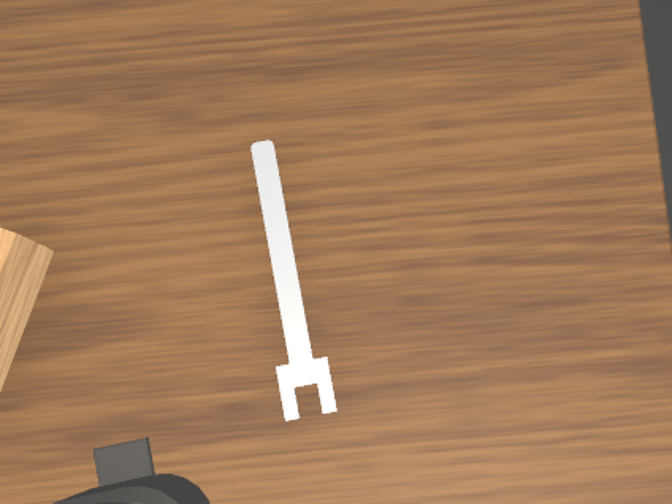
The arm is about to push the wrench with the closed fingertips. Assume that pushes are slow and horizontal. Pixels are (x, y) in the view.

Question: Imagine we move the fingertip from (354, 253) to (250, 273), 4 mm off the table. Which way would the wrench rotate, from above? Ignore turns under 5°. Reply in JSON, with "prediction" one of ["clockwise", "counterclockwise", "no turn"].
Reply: {"prediction": "counterclockwise"}
